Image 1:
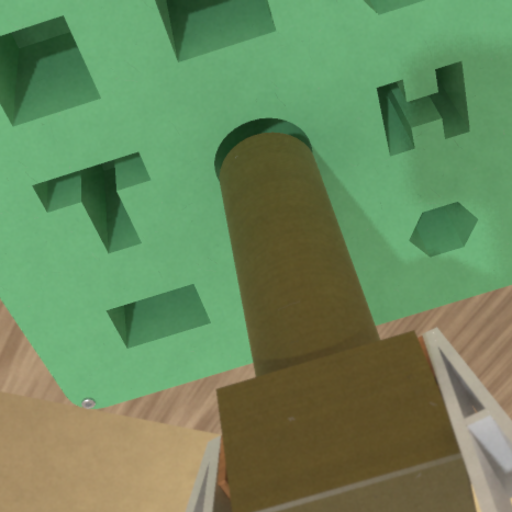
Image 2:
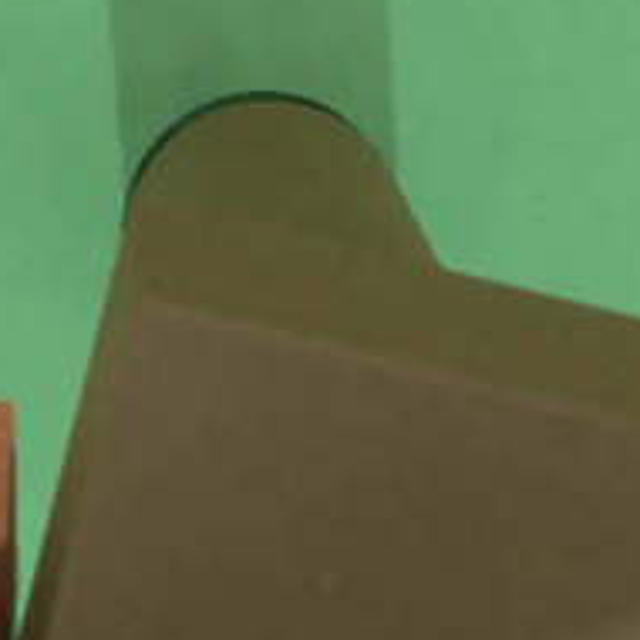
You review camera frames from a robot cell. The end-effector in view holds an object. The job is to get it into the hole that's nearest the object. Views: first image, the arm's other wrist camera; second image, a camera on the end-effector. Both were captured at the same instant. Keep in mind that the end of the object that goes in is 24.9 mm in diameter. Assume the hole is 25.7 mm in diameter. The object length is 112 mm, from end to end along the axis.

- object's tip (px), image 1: (268, 176)
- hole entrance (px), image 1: (263, 160)
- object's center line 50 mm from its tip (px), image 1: (302, 300)
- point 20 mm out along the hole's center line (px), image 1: (277, 207)
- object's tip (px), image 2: (267, 239)
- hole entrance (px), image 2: (262, 231)
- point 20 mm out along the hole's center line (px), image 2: (278, 260)
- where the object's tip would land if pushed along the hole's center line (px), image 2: (262, 230)
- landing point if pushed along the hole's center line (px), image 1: (264, 160)
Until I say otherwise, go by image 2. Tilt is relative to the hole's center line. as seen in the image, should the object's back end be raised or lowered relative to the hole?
it should be raised.
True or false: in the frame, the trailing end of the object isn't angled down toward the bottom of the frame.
False
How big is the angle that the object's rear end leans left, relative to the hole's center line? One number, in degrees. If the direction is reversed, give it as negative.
+1
